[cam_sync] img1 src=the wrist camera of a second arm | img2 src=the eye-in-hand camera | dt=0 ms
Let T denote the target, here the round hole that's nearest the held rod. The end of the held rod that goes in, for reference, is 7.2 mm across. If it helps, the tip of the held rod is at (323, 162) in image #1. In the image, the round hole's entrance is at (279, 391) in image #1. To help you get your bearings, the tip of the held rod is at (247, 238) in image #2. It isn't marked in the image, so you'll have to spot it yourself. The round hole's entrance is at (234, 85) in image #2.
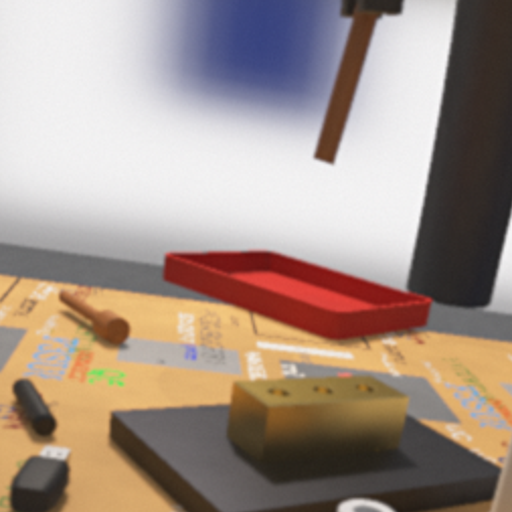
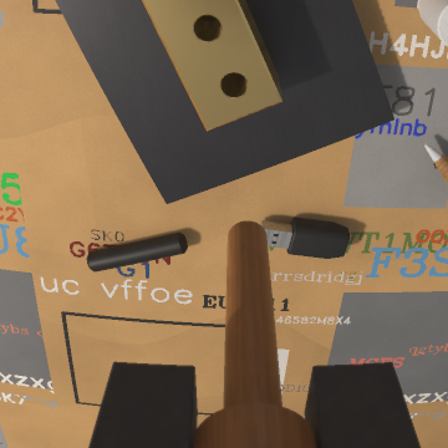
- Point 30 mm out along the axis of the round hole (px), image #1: (291, 307)

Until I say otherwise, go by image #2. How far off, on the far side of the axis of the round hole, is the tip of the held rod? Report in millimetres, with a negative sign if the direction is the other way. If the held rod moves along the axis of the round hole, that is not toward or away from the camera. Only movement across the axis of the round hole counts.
-2.4

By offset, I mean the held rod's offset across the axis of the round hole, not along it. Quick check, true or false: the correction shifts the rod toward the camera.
False

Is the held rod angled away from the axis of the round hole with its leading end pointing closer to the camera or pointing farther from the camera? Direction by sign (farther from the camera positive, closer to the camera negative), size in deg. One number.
8

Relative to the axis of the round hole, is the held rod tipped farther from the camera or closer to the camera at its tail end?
Closer
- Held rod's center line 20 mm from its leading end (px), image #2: (249, 299)
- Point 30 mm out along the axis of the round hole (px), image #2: (233, 132)
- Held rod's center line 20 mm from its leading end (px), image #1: (342, 94)

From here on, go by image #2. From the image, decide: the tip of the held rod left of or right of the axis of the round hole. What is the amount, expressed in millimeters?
2.7 mm right

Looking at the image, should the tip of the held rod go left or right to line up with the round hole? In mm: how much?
2.7 mm left
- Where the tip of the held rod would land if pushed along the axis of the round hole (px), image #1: (287, 395)
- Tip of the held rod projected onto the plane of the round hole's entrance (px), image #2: (243, 78)

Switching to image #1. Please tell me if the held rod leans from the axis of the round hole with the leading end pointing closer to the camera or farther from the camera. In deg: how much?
2° closer
